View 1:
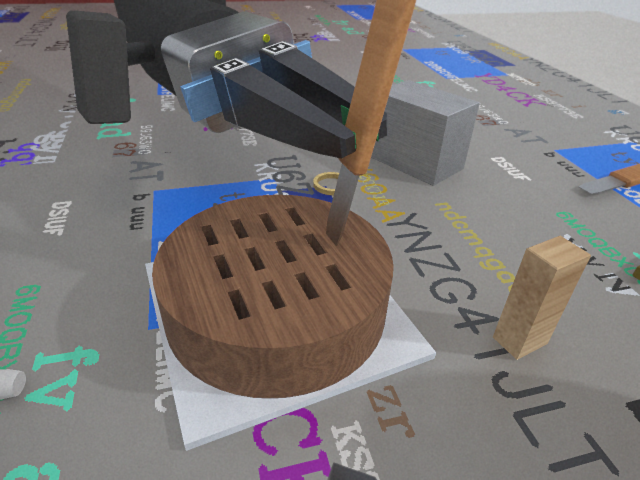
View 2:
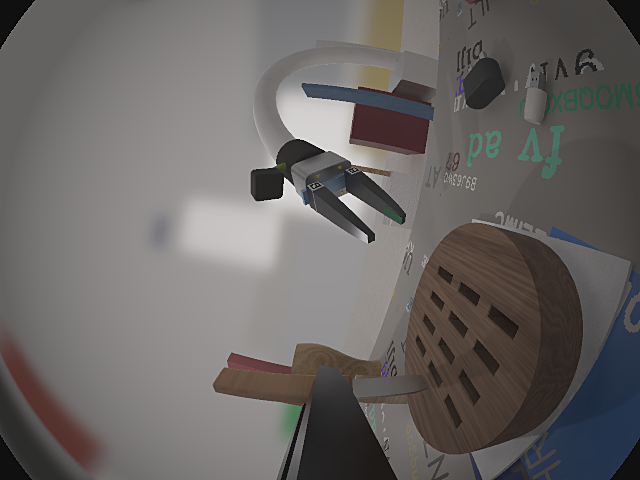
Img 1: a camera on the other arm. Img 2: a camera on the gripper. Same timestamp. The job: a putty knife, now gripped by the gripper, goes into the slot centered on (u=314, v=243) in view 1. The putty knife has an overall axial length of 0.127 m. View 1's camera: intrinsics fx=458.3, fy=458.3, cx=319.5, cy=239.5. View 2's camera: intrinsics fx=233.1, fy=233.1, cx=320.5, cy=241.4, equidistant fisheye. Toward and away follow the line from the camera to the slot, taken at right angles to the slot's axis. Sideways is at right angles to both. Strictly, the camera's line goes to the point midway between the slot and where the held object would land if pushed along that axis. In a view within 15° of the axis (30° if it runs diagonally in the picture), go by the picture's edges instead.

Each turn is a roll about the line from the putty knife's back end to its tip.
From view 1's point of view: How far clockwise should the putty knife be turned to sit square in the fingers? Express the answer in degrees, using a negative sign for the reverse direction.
-11
